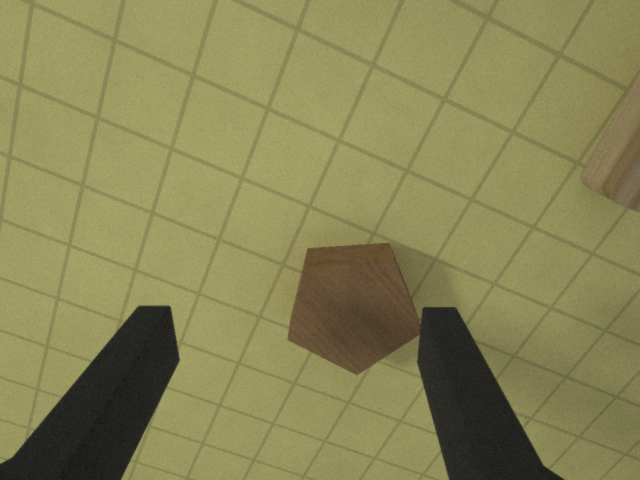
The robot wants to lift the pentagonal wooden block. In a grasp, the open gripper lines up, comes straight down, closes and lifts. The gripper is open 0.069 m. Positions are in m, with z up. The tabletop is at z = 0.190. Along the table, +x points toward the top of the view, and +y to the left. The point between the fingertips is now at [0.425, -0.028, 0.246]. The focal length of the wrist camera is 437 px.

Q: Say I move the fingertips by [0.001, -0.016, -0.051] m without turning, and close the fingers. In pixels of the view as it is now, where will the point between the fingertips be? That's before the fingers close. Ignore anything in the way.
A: [347, 253]

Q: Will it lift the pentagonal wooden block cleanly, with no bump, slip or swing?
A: Yes.
